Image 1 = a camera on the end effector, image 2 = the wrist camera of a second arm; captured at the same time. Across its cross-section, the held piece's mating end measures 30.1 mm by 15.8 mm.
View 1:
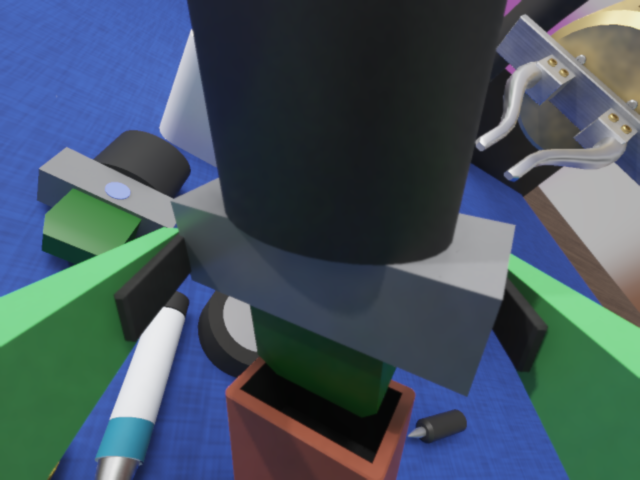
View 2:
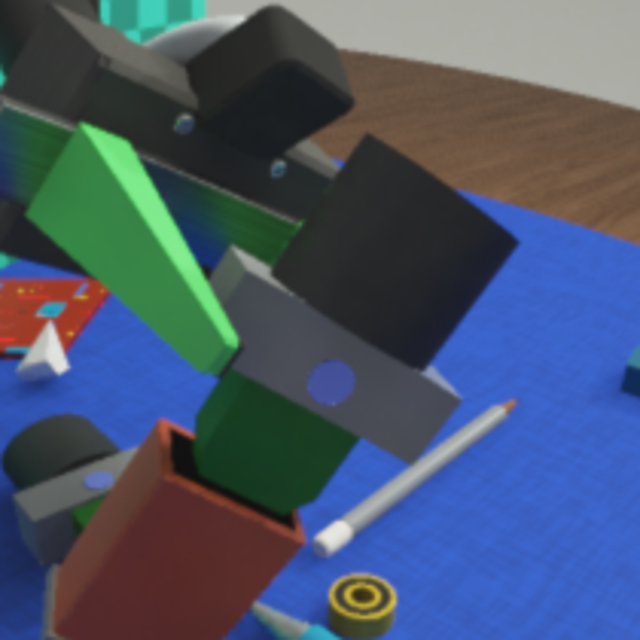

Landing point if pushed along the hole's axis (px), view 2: (234, 488)
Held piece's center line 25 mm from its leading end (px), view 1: (329, 298)
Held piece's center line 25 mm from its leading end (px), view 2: (297, 395)
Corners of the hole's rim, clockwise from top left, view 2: (169, 426), (285, 484), (296, 532), (172, 472)
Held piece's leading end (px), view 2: (238, 483)

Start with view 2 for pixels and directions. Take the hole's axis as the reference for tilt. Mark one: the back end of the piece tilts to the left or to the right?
left

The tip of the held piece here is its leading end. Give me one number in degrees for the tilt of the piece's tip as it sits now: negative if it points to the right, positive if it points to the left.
-4°

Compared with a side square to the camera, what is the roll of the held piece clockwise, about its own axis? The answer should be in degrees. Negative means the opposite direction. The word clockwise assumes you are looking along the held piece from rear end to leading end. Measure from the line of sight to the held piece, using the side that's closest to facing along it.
-24

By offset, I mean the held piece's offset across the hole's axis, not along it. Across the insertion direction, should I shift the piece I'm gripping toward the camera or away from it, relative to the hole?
I should shift it away from the camera.

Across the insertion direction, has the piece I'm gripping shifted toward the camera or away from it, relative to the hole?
It has shifted toward the camera.

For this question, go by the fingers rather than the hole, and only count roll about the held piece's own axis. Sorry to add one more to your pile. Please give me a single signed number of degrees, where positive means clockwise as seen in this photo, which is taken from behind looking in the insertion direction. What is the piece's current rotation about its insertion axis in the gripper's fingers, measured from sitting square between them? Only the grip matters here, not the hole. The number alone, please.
26

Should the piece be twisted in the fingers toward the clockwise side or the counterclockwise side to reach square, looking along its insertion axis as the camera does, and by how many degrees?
the counterclockwise side, 26 degrees
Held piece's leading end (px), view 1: (329, 375)
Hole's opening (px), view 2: (232, 478)

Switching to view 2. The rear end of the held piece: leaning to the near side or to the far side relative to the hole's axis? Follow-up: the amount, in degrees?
Far side, 7°

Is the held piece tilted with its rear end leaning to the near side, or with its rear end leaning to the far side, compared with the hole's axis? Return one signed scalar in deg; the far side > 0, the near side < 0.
+7
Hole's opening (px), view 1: (321, 391)
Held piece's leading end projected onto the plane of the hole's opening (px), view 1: (328, 380)
